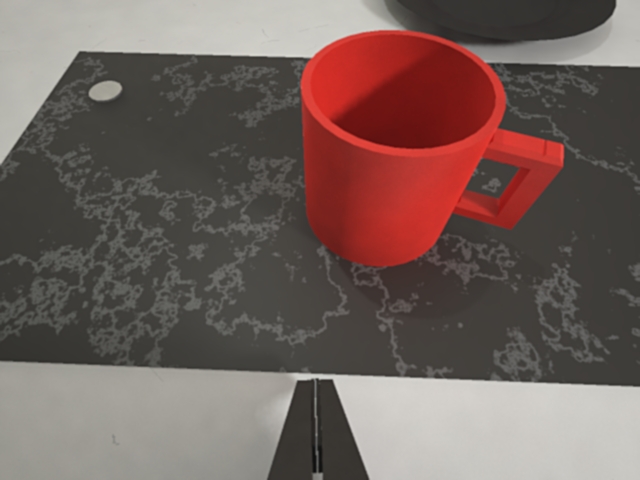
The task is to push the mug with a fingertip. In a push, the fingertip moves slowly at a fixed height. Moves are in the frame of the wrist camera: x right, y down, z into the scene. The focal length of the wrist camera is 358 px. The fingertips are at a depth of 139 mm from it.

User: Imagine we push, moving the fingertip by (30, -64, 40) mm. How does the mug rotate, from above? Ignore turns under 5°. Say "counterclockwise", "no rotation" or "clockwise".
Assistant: no rotation

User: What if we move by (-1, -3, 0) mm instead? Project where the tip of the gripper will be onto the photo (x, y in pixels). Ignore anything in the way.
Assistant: (311, 381)
